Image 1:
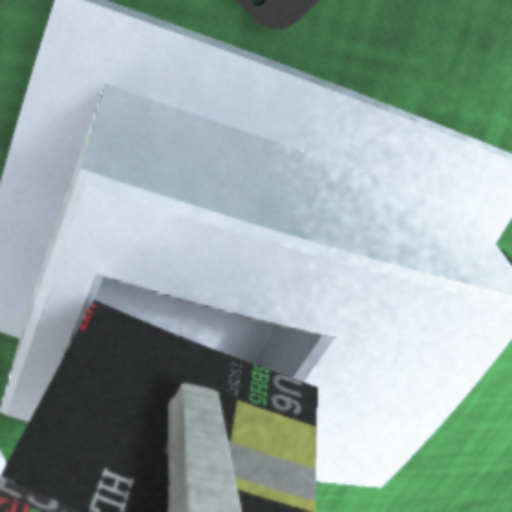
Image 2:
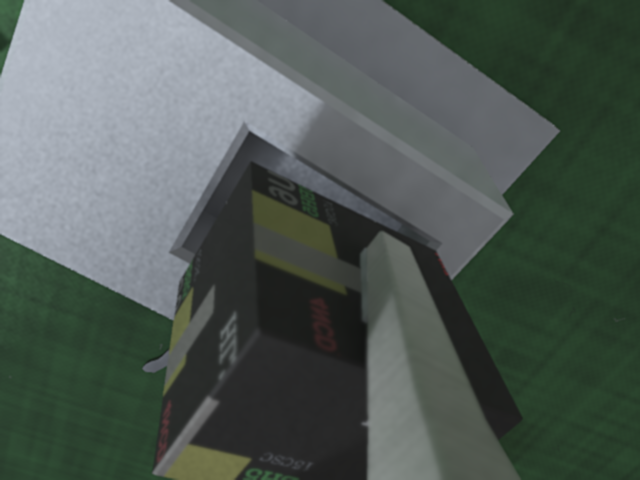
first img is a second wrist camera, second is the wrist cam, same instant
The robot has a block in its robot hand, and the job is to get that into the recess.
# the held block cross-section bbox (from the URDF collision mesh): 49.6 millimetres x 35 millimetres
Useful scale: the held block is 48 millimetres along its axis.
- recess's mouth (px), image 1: (187, 371)
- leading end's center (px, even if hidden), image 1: (177, 397)
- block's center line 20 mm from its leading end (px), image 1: (158, 465)
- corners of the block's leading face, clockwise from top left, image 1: (96, 300), (314, 385), (246, 473), (56, 400)
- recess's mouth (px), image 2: (302, 248)
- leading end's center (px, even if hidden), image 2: (309, 264)
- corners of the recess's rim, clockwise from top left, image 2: (247, 133), (431, 245), (347, 340), (178, 250)
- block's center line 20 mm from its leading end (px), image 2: (320, 324)
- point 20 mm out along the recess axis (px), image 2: (295, 295)
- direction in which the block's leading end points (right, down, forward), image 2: [-0.13, -0.58, 0.81]
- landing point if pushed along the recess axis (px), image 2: (311, 248)
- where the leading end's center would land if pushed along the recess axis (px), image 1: (177, 373)
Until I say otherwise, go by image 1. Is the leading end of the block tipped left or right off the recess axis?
right
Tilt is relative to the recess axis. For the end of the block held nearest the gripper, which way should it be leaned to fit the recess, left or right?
right
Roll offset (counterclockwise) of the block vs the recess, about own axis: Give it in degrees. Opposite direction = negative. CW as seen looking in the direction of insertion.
1
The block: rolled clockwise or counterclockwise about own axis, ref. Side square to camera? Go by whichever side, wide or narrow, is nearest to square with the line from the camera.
clockwise
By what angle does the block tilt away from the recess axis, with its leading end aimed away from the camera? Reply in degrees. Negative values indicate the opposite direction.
4
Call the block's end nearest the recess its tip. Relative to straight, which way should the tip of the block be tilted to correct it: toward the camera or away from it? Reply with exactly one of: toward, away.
toward
